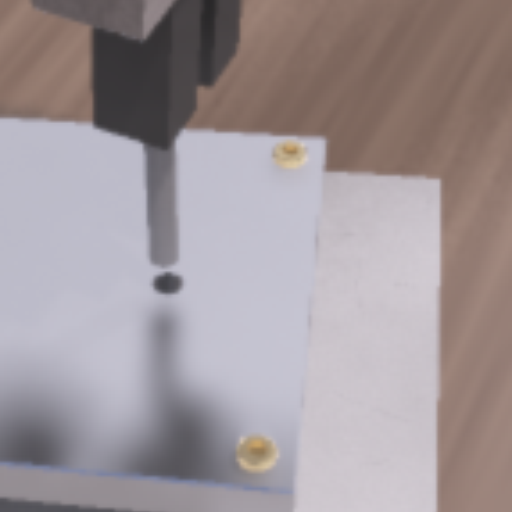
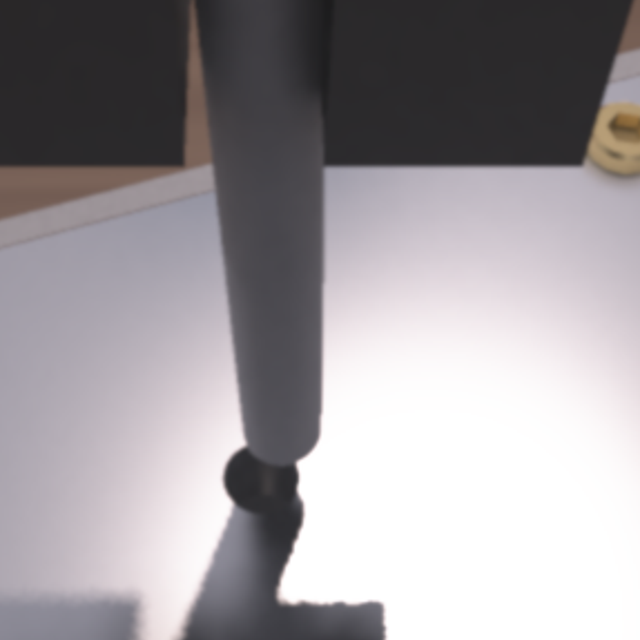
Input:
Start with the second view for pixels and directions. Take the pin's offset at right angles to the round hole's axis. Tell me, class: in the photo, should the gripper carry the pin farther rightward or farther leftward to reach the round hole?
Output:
It should carry it farther leftward.
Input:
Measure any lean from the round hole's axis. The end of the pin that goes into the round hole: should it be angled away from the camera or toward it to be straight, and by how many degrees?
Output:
Toward the camera, 2.3°
